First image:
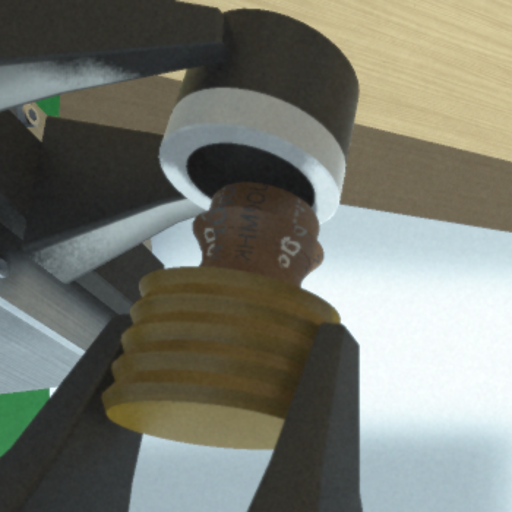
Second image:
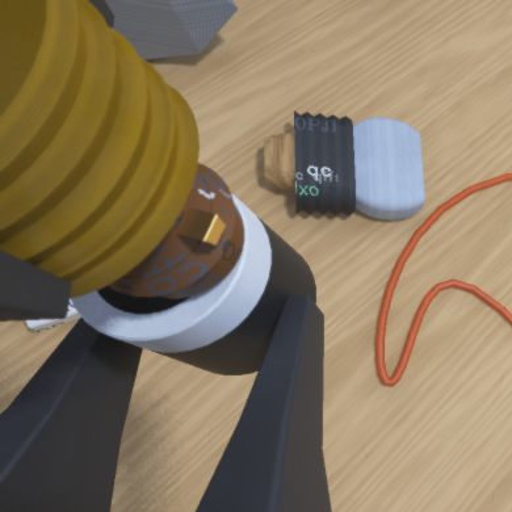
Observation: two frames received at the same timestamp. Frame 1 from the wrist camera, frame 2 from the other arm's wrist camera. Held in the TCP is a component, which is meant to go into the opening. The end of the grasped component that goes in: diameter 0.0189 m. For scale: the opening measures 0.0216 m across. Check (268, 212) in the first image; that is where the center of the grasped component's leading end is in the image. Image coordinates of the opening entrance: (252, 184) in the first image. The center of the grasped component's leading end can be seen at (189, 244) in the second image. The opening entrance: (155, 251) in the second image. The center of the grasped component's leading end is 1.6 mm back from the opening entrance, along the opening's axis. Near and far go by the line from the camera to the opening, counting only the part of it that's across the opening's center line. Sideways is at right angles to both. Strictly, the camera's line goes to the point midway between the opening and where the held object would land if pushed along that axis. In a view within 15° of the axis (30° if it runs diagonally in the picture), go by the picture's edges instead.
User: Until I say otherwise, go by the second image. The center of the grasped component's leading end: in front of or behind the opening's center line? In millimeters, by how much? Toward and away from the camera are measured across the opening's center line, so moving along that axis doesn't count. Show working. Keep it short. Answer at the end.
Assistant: The second image: tip at (189, 244), opening at (155, 251)
The first image: tip at (268, 212), opening at (252, 184)
Let g be the gap along the axis, d the offset away from the second image's camera, and s the offset downward in the second image
s ≈ -3.7 mm
In the second image it looks -3.0 mm out along the axis: 0.66 g + 0.75 d + 0.02 s = -3.0
In the first image it looks 4.3 mm out along the axis: 0.82 g - 0.57 d = 4.3
Solving: g = 1.6 mm, d = -5.3 mm
=> in front, 5.3 mm

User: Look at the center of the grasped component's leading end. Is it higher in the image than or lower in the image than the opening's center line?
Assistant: higher
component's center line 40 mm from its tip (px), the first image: (218, 410)
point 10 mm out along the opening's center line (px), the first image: (241, 229)
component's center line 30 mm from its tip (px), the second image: (28, 139)
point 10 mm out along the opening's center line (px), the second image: (111, 224)
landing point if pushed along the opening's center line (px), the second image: (195, 248)
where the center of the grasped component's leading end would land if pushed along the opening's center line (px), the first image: (269, 206)

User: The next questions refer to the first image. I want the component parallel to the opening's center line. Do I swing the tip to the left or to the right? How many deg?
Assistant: 0 degrees

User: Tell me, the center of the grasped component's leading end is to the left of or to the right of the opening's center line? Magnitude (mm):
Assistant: right, 3.6 mm

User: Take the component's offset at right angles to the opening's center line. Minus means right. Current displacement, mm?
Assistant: -3.6 mm
